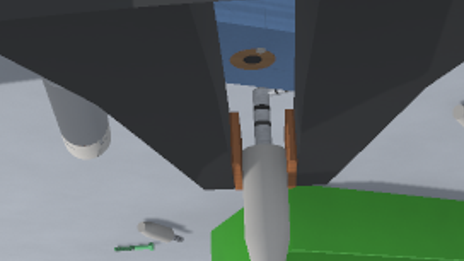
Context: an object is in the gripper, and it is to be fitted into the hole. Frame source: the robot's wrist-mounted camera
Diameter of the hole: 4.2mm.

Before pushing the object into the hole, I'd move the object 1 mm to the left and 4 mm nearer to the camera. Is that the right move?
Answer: Not yet. That move goes the wrong way. Shift the object 1 mm to the left and 4 mm further from the camera. Then push it straight in.

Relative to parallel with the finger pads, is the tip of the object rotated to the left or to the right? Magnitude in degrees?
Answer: 0°
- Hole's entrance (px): (252, 59)
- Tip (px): (260, 89)
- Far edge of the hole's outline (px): (253, 63)
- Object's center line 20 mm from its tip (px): (265, 179)
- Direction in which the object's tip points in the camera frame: [0.01, -0.96, 0.27]
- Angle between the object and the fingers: 90°
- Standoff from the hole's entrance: 9 mm
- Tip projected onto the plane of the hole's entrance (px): (258, 51)
